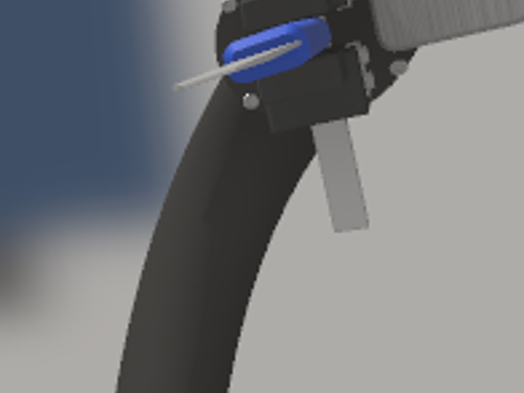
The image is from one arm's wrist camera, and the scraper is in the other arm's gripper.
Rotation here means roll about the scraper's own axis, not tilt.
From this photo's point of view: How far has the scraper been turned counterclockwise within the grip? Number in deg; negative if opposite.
5
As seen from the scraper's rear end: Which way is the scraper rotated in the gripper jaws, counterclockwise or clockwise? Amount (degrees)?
Clockwise, 5°
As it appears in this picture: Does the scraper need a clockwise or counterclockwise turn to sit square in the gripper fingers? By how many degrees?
Clockwise, 5°
